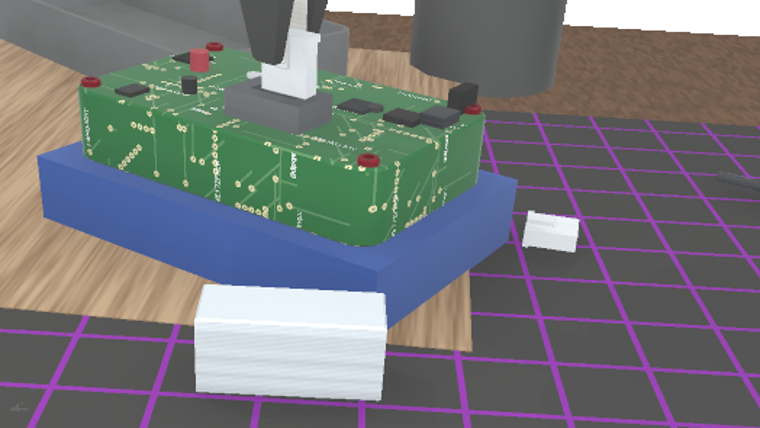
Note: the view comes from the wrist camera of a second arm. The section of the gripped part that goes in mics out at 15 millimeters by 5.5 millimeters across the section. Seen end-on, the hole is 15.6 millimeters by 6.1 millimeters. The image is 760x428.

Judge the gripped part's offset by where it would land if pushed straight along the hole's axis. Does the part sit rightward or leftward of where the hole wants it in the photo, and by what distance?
Rightward, 3.0 mm
